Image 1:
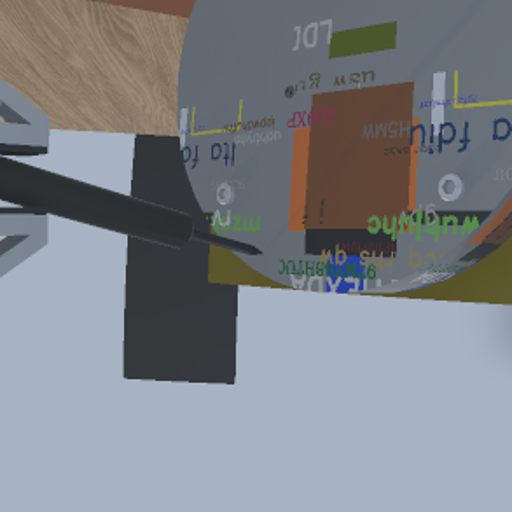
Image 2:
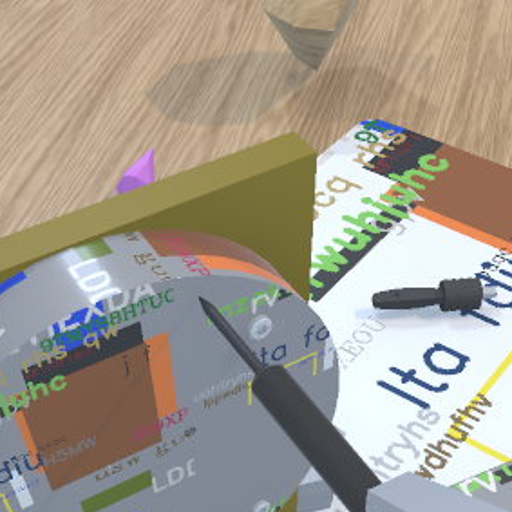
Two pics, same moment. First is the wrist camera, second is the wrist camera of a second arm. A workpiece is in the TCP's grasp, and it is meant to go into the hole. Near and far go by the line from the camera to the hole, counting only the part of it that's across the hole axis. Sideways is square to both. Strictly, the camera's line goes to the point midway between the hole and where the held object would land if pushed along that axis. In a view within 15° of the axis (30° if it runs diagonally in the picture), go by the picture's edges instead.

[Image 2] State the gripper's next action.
Swing the workpiece's rear end 10 deg to the near side, pivoting on its tip. Shift the workpiece 15.7 mm left and 27.0 mm to the far side. Then push it straight in.
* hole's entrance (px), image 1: [289, 92]
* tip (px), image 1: [262, 253]
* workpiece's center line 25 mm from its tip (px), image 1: [155, 223]
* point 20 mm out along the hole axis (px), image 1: [212, 68]
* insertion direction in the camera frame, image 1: [0.53, 0.08, 0.84]
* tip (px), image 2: [199, 296]
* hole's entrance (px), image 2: [190, 432]
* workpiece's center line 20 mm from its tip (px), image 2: [270, 383]
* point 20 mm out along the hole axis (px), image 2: [242, 504]
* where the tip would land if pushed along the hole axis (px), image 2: [198, 296]
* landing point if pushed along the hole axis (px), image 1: [263, 253]
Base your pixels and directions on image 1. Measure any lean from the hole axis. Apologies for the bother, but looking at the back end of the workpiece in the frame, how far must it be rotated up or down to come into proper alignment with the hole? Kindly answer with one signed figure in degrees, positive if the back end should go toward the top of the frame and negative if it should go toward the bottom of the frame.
-8°
